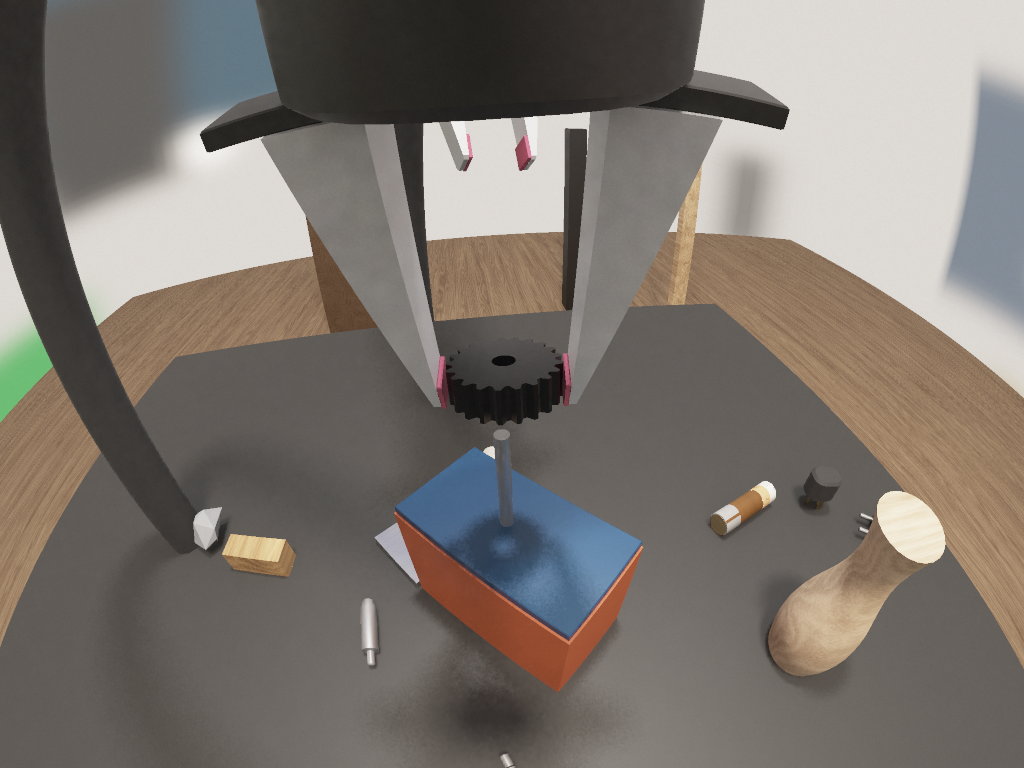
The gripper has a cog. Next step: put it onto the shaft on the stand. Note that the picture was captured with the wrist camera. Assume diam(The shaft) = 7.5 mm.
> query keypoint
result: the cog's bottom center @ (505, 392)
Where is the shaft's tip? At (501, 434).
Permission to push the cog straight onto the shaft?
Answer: Not yet. Tilt the cog's upper end 5° towards the camera, pivoting on its bottom. Move the cog 3 mm left and 6 mm away from the camera. Then guide it straight on.
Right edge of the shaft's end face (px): (510, 434)
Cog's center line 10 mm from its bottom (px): (504, 370)
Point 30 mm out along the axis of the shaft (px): (498, 378)
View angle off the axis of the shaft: 49°
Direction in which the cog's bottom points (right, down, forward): [0.04, 0.87, 0.50]
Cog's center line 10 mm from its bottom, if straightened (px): (504, 371)
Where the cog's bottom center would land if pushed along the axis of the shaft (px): (508, 443)
